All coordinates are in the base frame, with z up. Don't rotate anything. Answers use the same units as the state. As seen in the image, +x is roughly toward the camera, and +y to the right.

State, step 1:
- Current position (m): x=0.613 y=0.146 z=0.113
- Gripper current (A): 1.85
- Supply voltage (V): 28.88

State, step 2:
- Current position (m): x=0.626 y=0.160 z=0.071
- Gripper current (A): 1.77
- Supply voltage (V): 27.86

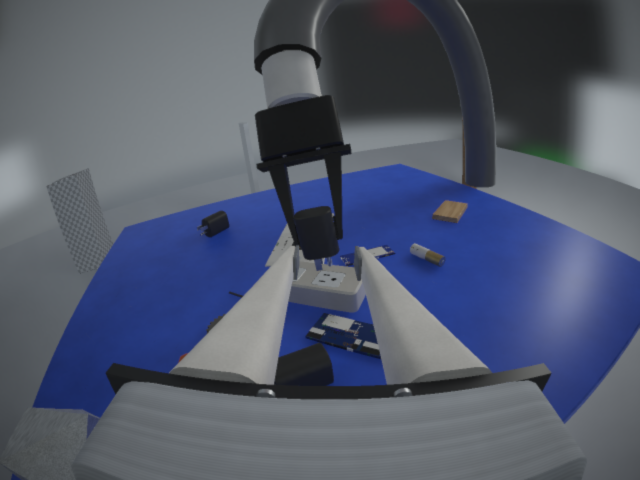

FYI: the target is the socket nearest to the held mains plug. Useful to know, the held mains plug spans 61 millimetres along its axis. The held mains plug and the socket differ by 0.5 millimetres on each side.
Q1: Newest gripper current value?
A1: 1.77 A

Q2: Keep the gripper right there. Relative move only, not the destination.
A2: x=0.000 y=0.000 z=0.000

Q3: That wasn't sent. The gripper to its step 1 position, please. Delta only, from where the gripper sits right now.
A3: x=-0.013 y=-0.014 z=0.042
